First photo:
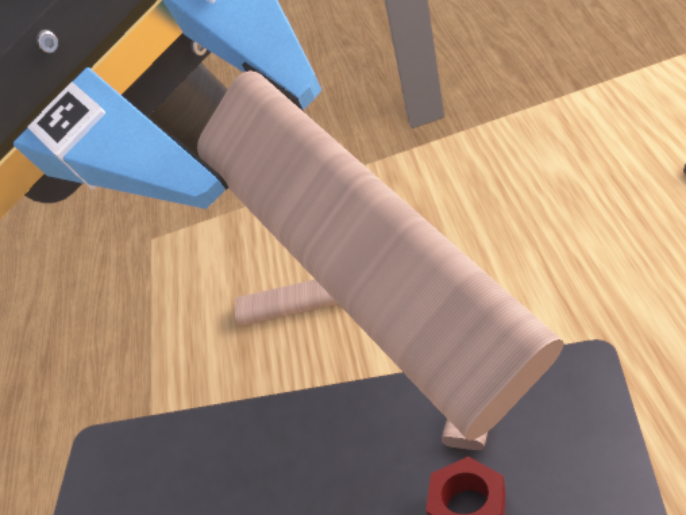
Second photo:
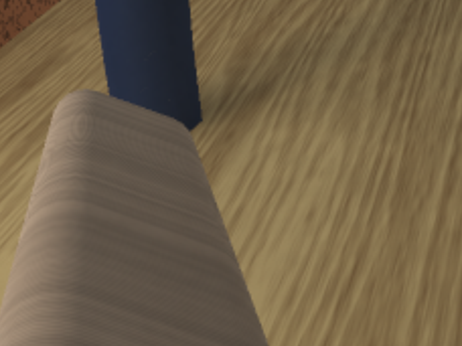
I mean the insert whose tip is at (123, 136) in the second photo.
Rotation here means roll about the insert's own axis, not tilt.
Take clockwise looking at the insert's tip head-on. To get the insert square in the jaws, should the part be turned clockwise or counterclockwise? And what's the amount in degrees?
Clockwise, 19°

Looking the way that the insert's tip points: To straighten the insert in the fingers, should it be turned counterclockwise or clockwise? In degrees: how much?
Counterclockwise, 19°

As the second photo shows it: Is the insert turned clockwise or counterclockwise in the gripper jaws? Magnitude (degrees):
Clockwise, 19°
